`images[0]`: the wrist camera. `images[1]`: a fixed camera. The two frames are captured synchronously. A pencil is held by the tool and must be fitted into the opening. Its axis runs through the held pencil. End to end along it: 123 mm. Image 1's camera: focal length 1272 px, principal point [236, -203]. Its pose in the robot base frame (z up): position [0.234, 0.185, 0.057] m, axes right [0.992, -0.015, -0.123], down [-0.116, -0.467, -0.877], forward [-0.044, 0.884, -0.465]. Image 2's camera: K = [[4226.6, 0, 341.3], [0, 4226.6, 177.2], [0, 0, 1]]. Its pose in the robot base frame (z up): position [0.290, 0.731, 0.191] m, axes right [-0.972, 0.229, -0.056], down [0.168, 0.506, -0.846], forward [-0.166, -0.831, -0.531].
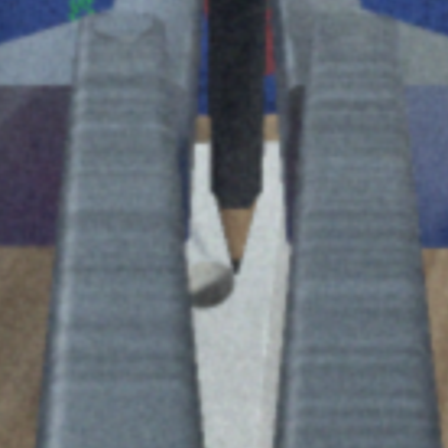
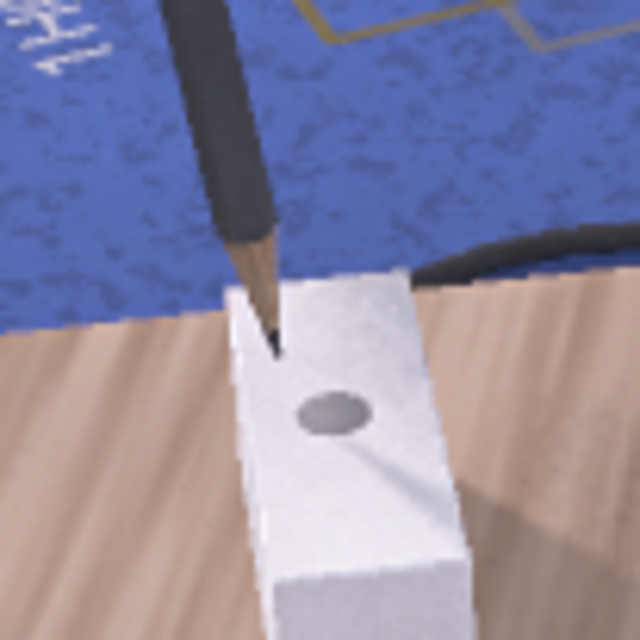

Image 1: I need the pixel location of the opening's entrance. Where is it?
[205, 284]

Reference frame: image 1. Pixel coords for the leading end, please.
[236, 272]

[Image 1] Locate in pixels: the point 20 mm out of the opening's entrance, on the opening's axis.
[187, 189]

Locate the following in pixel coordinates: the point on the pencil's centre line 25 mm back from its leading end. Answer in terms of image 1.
[236, 155]

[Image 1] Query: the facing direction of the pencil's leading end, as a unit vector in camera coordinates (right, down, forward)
[0.00, 0.85, 0.53]

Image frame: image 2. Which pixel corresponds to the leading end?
[278, 357]

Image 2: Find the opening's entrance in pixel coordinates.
[334, 414]

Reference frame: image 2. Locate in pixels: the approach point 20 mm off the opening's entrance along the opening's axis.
[324, 274]

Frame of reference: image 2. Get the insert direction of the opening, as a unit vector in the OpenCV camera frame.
[0.06, 0.85, 0.53]

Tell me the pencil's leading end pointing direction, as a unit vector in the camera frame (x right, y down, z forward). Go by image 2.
[0.19, 0.86, 0.48]

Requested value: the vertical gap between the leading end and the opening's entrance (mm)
6.5 mm

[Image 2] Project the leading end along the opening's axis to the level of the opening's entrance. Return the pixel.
[281, 402]

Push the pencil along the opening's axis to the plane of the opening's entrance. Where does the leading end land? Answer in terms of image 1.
[241, 303]

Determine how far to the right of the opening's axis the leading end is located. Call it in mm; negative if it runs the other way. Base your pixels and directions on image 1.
+4.8

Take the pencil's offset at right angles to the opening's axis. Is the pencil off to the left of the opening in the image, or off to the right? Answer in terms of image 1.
It's off to the right.

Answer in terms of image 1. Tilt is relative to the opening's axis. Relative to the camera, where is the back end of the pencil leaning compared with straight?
Toward the camera

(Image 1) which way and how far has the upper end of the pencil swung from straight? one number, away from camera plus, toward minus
-5°

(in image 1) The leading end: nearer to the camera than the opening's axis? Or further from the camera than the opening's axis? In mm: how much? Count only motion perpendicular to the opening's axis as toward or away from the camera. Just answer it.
nearer, 4.9 mm

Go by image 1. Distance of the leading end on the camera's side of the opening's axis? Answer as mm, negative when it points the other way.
+4.9

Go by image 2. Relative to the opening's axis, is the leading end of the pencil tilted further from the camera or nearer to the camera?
nearer

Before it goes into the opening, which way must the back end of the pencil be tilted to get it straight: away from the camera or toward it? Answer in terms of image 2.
The back end must be tilted 3° toward the camera.
